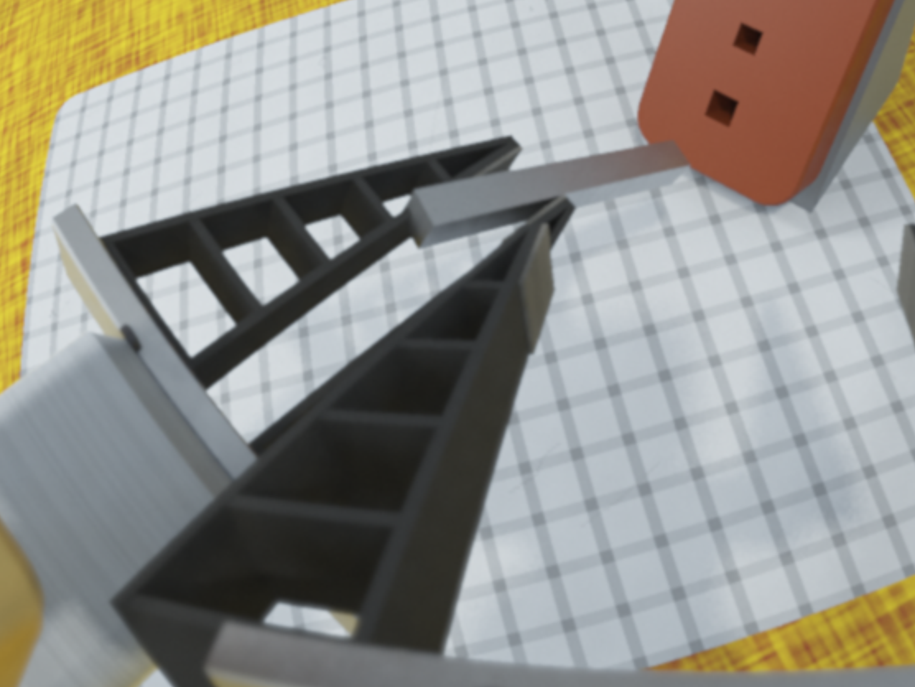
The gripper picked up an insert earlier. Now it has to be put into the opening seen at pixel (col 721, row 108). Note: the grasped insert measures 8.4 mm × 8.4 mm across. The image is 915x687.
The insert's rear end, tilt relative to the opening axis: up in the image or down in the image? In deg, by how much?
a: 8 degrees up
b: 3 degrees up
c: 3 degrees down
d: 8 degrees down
a

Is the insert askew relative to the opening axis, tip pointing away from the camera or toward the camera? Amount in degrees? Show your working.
Tip at [672, 162]
50 mm back along its center line: [531, 193]
If it were straight, that would be at [563, 214]
The difference has a component of 23.4 px away from the camera
At about 3.62 px/mm, that's 23.4 / 3.62 = 6.5 mm
Its rear end leans asin(6.5 / 50) = 7° that way, so its tip points toward the camera
Answer: Toward, 7 degrees

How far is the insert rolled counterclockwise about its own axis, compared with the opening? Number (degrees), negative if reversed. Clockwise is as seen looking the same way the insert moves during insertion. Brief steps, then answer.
Across its tip, its midline runs from [664, 149] to [681, 174]
Matched to the opening, that would run from [661, 154] to [684, 169]
So it's rolled about 24° clockwise
Answer: -24

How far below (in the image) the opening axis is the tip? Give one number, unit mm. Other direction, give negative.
8.8

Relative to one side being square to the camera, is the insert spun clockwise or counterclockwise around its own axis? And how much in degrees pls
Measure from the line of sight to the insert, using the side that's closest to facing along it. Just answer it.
Counterclockwise, 28 degrees

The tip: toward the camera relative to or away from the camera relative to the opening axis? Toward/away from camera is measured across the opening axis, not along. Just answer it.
Toward

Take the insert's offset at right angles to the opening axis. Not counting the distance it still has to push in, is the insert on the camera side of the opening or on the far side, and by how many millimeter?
On the camera side, 8.2 mm.

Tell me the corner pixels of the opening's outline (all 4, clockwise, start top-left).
[713, 88], [739, 101], [729, 127], [704, 115]

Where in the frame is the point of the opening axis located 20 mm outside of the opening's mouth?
[694, 118]

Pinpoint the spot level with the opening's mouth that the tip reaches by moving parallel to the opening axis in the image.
[753, 124]

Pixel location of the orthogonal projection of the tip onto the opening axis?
[635, 142]
